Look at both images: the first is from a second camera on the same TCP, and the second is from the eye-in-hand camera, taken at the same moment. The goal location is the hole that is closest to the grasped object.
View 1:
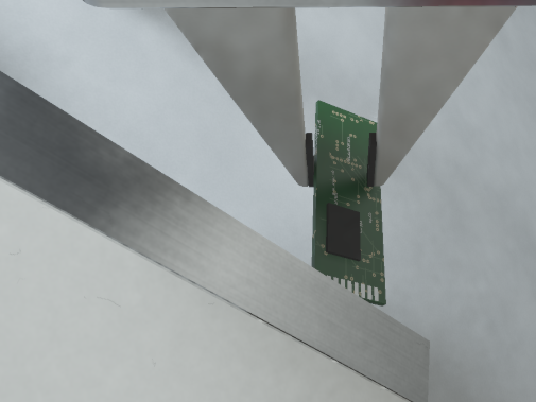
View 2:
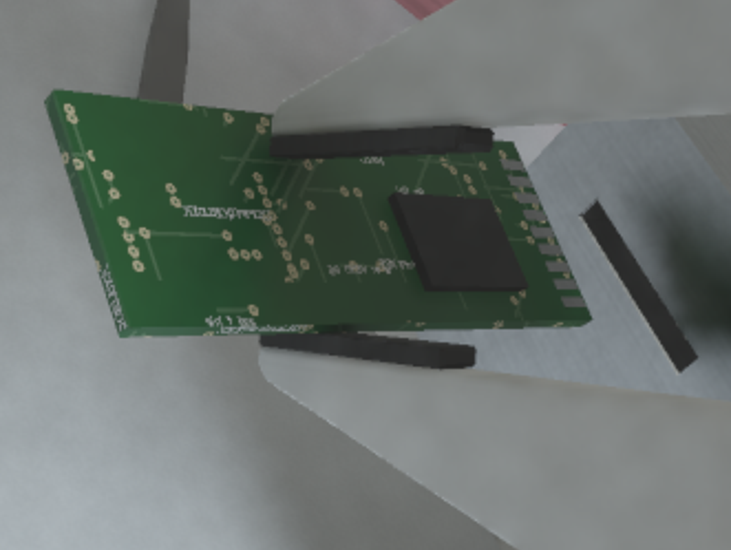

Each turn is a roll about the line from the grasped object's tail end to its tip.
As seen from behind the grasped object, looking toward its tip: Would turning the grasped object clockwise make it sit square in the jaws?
yes
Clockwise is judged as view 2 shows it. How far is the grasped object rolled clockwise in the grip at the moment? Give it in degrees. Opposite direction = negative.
-32
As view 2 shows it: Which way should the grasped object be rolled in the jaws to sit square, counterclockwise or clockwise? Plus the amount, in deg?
32 degrees clockwise
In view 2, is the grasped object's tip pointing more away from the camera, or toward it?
away
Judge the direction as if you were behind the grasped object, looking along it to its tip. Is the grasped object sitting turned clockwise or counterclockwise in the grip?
counterclockwise
